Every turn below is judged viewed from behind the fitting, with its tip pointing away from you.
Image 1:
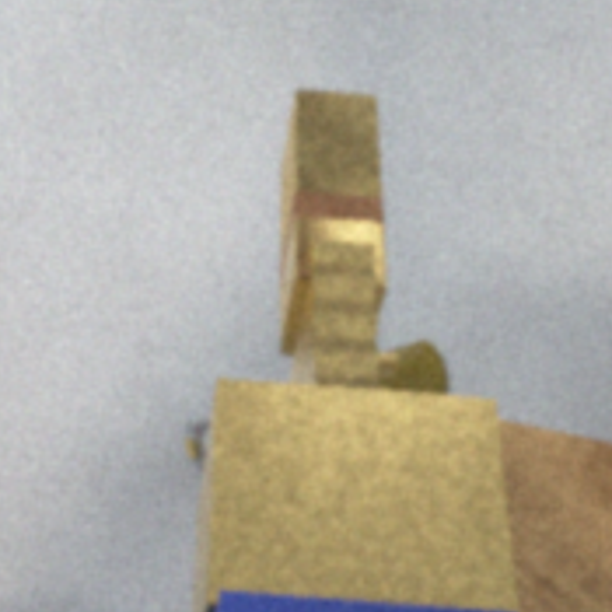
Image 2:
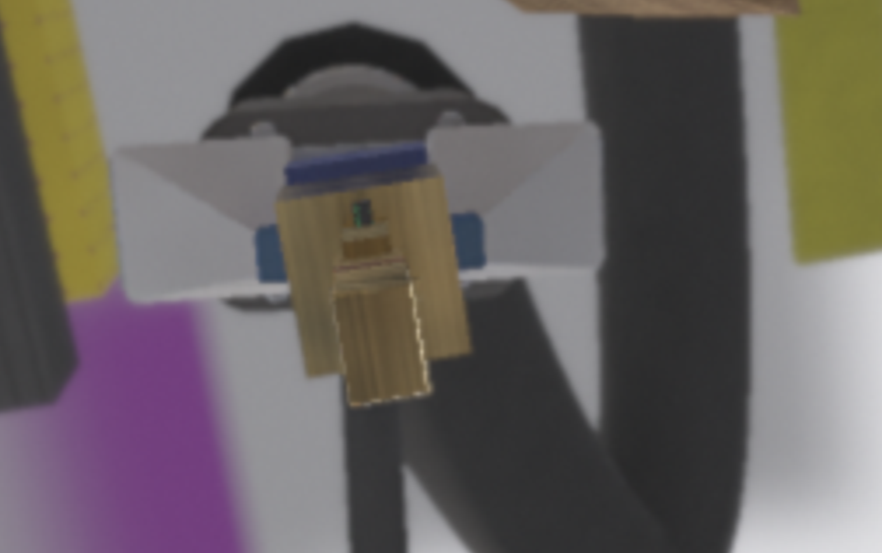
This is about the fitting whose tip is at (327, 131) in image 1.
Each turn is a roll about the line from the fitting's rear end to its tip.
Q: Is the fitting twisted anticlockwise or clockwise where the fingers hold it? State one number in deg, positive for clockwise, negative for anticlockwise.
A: 6
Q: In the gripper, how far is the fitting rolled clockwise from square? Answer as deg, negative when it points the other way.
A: 6
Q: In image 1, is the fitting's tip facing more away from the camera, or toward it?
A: Away
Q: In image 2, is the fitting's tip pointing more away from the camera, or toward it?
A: Toward
